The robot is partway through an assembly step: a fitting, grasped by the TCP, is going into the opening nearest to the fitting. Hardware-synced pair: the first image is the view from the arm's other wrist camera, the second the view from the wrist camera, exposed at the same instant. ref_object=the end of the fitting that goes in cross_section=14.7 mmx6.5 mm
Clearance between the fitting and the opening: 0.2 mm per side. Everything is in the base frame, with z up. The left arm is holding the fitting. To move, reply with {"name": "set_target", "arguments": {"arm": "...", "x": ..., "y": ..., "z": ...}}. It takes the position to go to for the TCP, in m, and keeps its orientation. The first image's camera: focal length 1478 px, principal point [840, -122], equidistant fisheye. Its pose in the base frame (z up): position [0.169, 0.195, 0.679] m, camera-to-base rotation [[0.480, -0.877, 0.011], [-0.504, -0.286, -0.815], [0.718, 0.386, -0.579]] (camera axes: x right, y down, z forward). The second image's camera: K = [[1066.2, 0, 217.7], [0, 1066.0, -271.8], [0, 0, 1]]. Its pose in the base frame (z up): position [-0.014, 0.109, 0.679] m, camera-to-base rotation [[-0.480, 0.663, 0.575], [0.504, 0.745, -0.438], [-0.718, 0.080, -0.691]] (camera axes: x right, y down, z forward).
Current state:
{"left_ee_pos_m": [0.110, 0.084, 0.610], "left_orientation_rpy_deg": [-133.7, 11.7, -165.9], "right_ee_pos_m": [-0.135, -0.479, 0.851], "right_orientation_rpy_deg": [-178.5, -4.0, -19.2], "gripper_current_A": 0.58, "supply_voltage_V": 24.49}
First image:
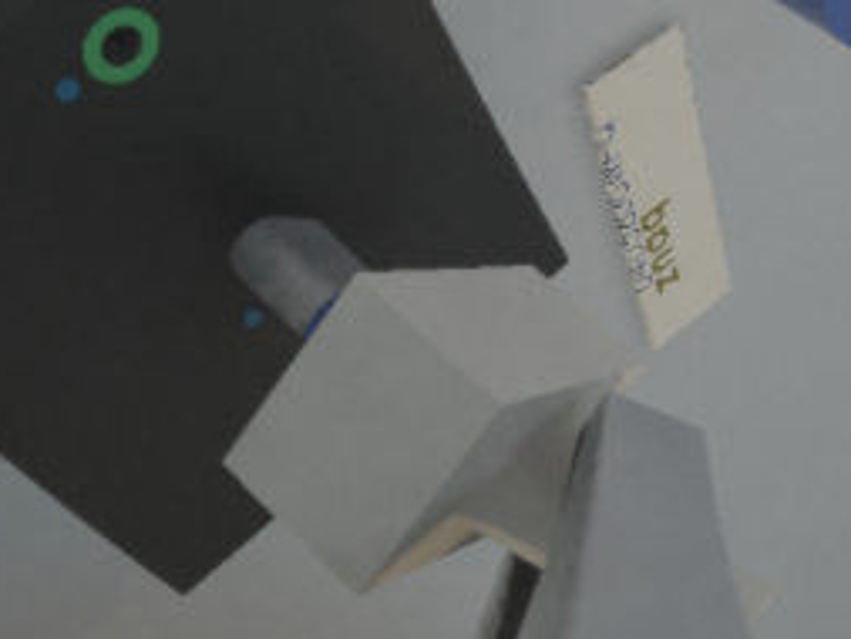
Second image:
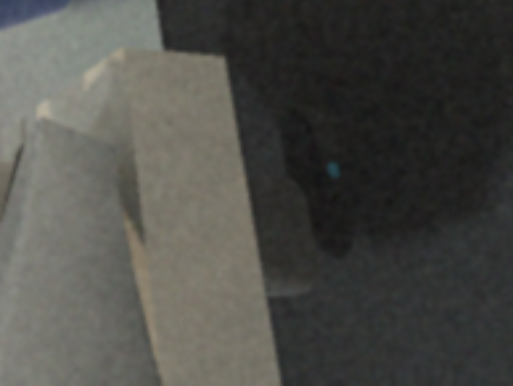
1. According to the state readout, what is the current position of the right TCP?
[-0.135, -0.479, 0.851]
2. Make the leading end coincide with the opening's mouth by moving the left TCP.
{"name": "set_target", "arguments": {"arm": "left", "x": 0.105, "y": 0.077, "z": 0.607}}
